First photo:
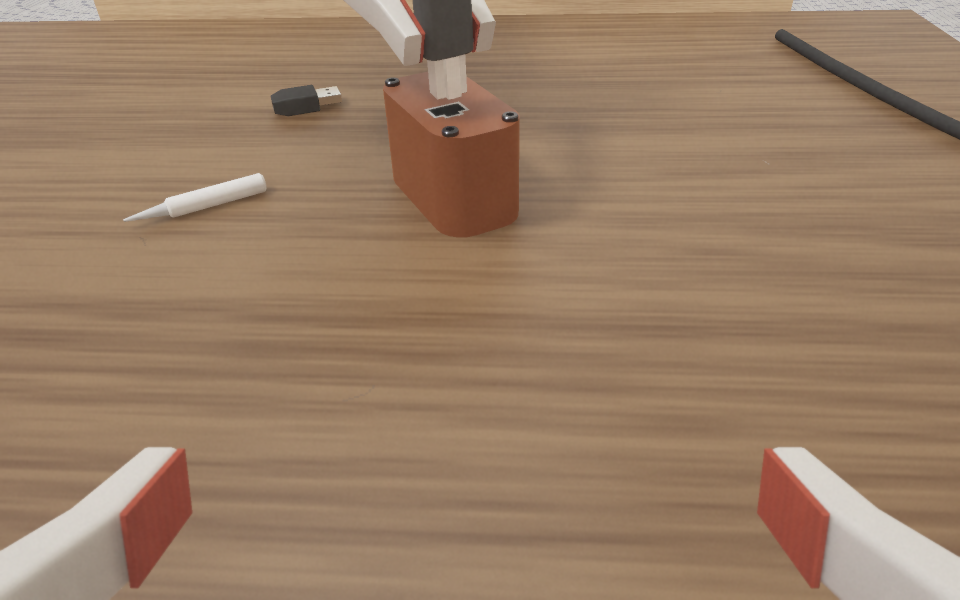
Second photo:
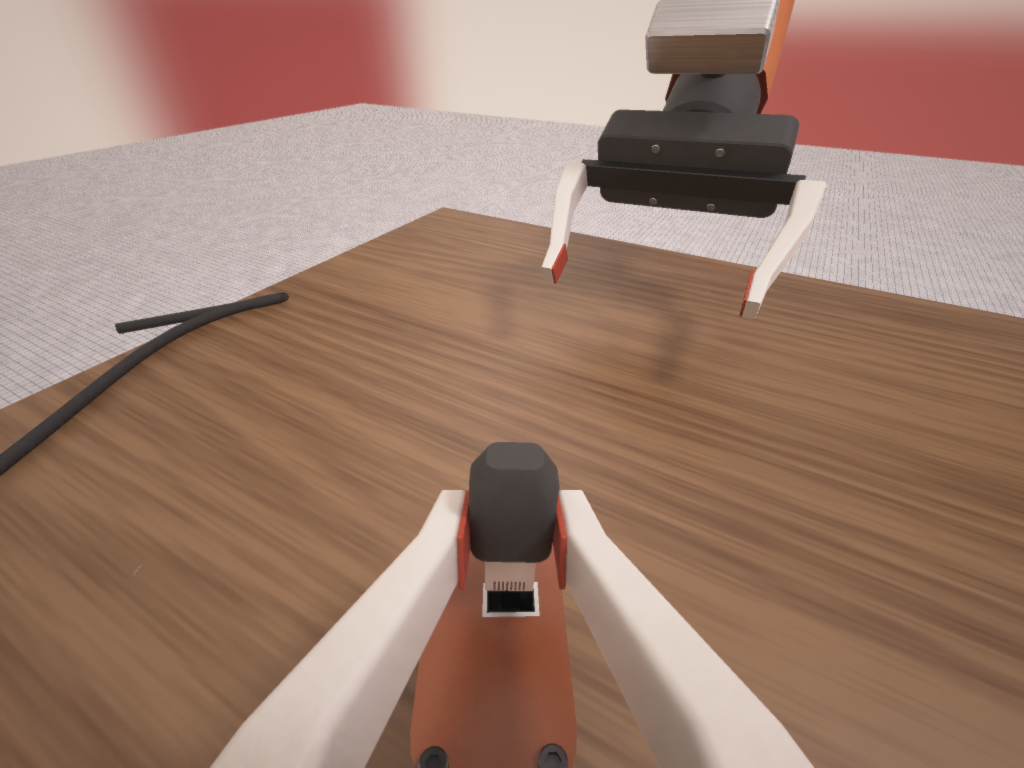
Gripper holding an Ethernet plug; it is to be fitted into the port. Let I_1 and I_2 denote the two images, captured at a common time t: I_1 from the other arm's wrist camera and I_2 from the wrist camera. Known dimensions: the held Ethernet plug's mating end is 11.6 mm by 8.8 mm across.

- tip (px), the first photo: (448, 92)
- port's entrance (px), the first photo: (447, 109)
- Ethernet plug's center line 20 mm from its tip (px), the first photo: (444, 36)
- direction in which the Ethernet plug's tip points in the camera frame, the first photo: [0.04, 0.75, 0.66]
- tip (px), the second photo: (509, 579)
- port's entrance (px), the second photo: (510, 599)
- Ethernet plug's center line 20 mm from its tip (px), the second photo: (511, 525)
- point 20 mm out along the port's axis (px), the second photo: (510, 552)
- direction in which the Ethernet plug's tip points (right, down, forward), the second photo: [-0.03, 0.82, 0.57]
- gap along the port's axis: 6.8 mm
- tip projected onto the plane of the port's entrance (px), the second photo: (509, 593)
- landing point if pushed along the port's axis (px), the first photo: (449, 110)
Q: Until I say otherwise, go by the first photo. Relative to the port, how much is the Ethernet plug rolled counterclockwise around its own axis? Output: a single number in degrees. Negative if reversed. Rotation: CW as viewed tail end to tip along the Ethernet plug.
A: -1
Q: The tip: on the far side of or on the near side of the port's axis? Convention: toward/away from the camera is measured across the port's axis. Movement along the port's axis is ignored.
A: near side
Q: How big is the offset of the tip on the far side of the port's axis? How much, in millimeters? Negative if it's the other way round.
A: -1.1
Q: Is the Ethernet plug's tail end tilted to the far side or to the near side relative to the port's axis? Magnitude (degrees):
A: near side, 3 degrees
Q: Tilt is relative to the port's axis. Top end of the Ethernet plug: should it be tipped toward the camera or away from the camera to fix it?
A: away
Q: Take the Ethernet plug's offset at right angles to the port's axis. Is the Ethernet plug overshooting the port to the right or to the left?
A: right
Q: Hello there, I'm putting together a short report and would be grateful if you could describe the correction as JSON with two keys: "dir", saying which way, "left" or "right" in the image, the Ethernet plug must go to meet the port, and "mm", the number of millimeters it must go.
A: {"dir": "left", "mm": 0.9}
